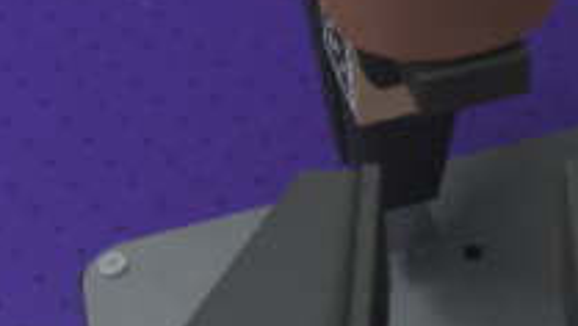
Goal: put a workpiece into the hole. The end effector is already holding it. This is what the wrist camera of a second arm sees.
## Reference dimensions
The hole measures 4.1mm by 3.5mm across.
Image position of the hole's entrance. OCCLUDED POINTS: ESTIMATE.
(472, 252)

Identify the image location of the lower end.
(411, 259)

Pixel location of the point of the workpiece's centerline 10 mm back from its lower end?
(404, 219)

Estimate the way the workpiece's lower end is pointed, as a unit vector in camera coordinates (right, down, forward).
[0.10, 0.75, 0.66]

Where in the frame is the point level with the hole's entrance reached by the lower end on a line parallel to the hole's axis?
(412, 264)

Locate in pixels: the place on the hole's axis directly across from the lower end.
(472, 247)

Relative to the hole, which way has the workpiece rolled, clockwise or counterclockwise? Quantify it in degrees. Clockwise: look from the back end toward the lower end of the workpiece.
Can't tell exactly from this view: somewhere between 29° clockwise and 12° counterclockwise. A closer look or another angle would help.

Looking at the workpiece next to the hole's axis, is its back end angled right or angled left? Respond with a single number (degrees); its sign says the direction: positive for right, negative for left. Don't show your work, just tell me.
-5

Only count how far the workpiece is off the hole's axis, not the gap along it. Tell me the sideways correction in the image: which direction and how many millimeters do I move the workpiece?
Right, 10.5 mm

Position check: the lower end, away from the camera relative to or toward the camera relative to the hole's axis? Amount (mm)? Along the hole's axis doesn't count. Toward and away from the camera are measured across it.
Toward, 1.9 mm
